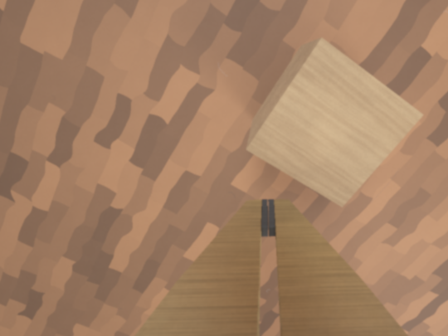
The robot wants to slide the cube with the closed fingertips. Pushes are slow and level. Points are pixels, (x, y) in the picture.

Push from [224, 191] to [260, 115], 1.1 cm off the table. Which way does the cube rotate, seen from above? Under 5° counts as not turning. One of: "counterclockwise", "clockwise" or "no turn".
clockwise
